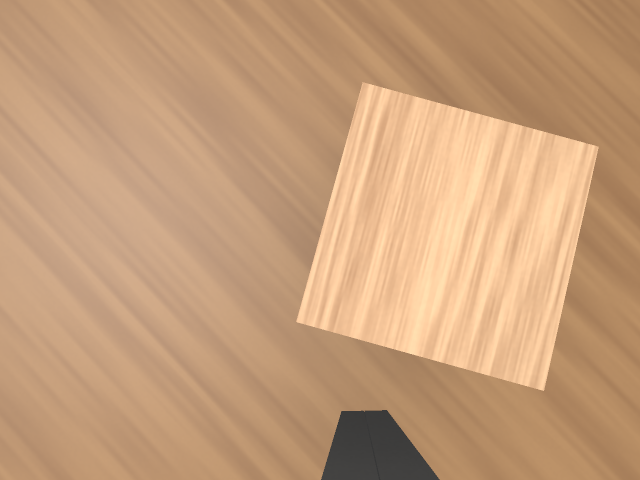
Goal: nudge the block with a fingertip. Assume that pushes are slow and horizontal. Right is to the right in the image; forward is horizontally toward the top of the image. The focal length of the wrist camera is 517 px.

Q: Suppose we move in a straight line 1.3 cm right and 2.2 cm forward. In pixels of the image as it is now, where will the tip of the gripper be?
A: [427, 326]

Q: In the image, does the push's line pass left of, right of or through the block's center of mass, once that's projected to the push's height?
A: Right of it

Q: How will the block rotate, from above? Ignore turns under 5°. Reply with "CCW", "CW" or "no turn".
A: CCW

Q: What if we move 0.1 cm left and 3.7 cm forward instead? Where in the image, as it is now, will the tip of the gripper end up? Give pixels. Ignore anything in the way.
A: [354, 257]

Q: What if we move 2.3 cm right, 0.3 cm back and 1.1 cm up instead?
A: [500, 472]
